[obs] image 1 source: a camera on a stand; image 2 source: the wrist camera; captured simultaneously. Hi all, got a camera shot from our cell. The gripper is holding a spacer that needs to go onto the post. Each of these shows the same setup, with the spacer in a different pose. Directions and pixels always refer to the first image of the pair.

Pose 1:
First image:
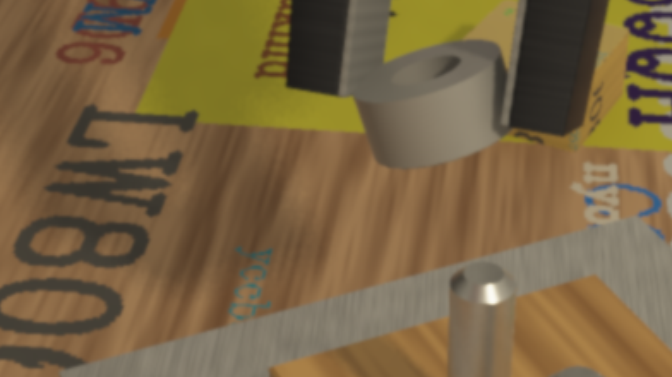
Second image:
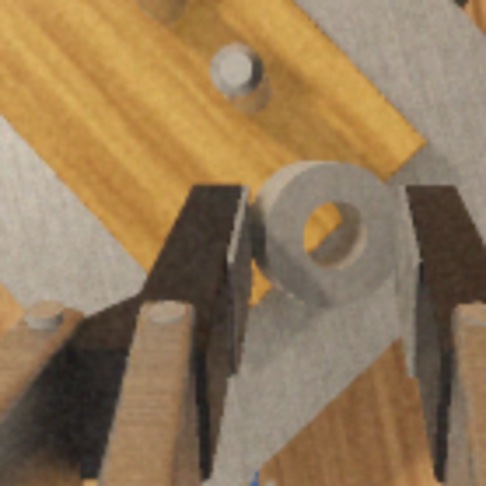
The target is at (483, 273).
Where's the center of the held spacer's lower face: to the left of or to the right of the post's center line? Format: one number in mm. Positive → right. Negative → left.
-6.6
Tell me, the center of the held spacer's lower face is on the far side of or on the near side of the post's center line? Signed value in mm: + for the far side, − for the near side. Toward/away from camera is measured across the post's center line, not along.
33.1
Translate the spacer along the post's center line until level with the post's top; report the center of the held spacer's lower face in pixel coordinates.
(446, 159)

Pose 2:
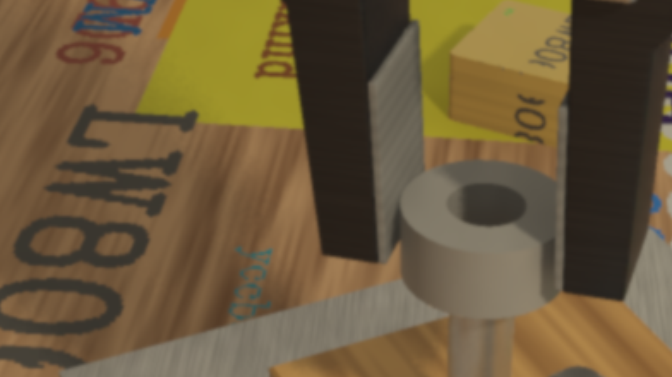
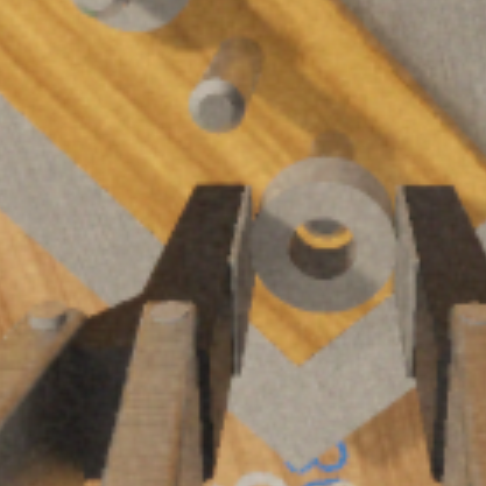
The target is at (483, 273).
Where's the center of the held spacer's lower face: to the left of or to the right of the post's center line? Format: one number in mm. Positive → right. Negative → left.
0.0
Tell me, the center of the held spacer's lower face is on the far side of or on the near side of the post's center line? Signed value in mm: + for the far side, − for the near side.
0.0
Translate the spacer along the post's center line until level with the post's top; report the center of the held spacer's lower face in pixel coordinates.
(483, 273)

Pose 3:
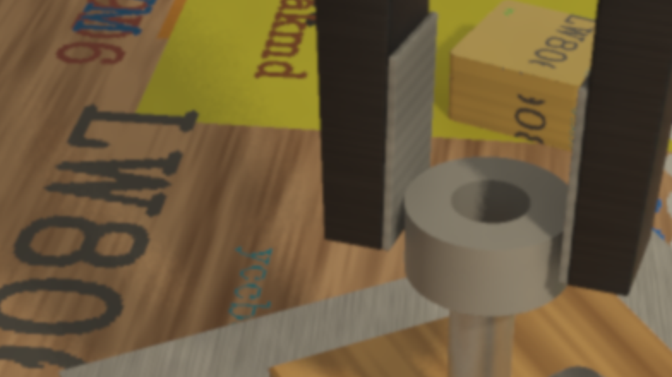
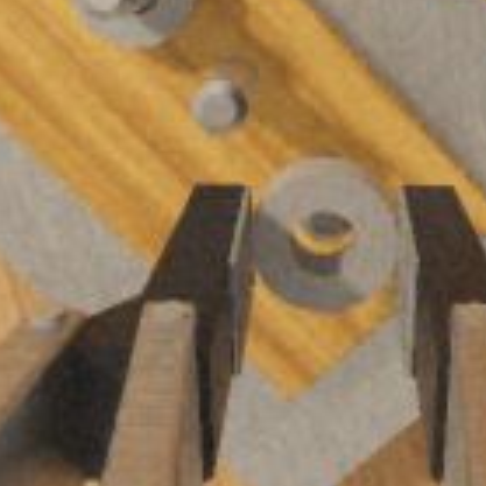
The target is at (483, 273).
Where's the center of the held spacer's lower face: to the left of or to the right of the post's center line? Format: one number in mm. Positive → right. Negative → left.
0.6
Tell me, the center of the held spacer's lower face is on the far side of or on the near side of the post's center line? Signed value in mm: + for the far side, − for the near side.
-0.1
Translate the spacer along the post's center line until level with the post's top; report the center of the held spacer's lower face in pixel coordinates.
(487, 273)

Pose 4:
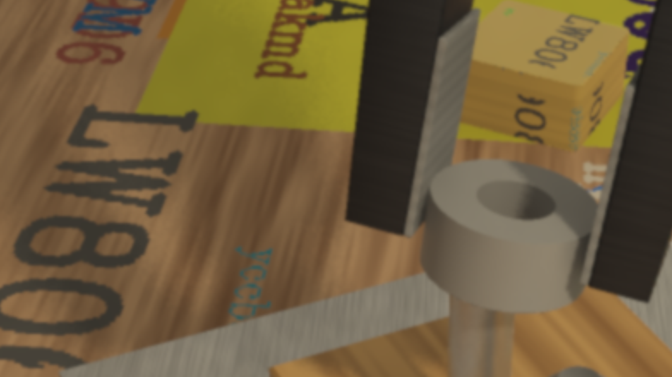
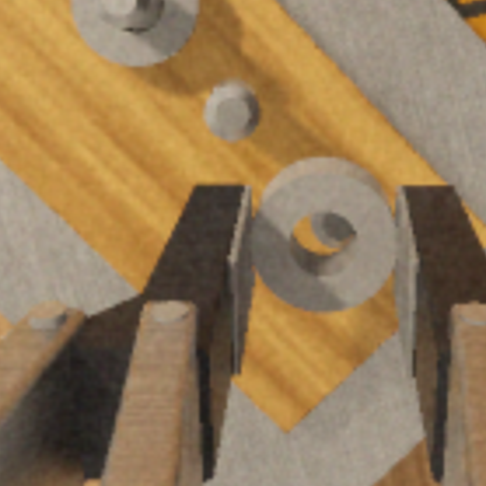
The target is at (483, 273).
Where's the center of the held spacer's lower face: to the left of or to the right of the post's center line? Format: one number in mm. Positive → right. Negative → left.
2.9
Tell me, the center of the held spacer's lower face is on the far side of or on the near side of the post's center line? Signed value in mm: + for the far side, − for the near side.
-1.4
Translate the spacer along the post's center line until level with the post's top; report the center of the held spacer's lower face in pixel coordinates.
(502, 279)

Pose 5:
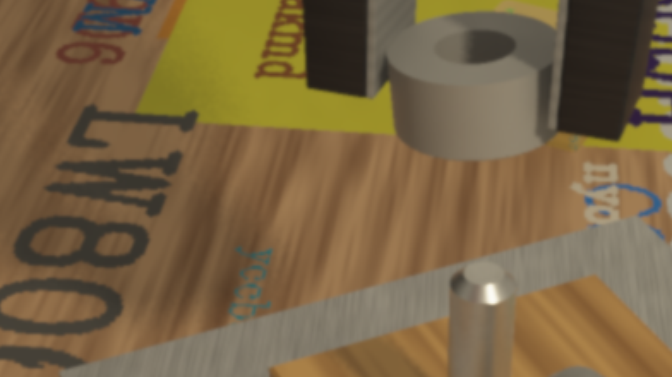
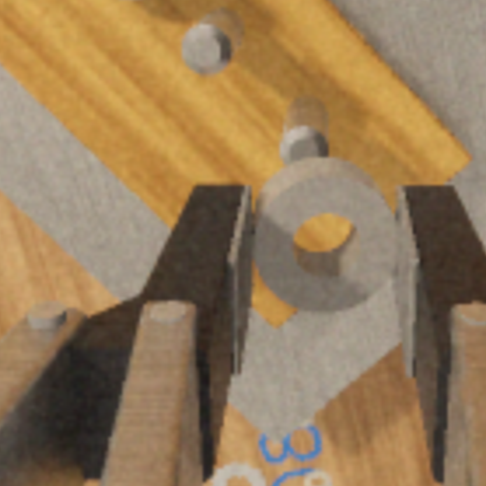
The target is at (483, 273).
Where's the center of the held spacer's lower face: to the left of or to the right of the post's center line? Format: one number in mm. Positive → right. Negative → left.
-1.6
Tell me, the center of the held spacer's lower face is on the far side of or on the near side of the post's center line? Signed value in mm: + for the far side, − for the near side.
8.0
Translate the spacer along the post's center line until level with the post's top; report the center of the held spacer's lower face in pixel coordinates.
(474, 243)
